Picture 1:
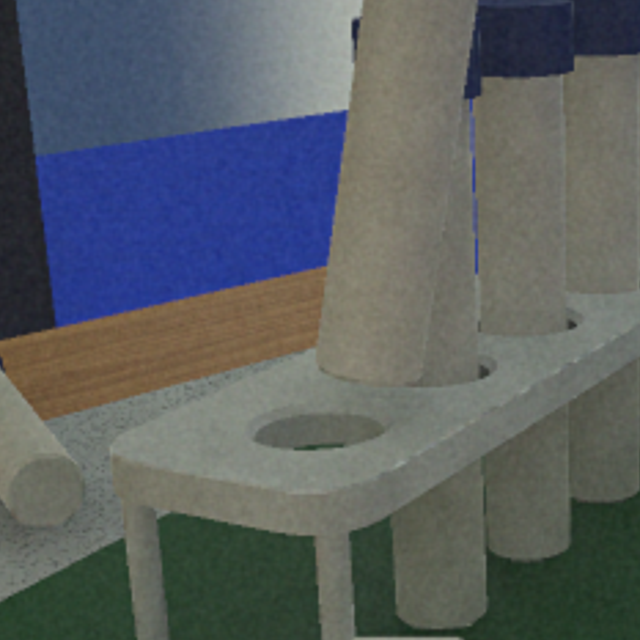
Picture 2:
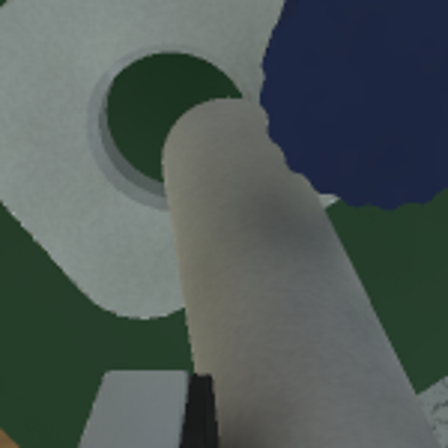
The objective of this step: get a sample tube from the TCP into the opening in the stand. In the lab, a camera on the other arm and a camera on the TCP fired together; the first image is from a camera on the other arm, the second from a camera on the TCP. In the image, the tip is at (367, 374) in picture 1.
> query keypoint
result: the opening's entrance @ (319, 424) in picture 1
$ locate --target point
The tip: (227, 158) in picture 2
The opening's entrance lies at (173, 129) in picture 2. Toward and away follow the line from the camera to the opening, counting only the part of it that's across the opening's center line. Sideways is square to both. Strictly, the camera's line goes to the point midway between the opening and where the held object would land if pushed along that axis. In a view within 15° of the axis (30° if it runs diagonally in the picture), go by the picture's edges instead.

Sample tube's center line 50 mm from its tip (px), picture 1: (413, 52)
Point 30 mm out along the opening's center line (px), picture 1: (306, 237)
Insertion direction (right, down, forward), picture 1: [0.01, 0.94, 0.34]
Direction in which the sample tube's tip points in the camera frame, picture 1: [-0.17, 0.95, 0.26]
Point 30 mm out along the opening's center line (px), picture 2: (134, 205)
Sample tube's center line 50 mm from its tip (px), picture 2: (280, 324)
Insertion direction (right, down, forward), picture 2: [0.00, -0.36, 0.93]
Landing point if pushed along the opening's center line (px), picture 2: (233, 141)
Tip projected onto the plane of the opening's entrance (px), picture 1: (370, 420)
